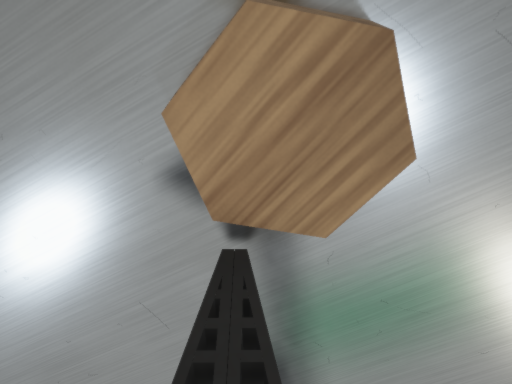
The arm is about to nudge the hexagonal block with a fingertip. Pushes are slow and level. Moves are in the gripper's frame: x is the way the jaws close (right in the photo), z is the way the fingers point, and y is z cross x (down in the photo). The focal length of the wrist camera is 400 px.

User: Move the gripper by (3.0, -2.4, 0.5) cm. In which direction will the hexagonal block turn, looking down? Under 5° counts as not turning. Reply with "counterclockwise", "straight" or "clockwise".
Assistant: counterclockwise

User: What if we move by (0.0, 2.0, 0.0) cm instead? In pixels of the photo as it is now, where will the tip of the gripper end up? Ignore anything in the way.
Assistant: (238, 293)
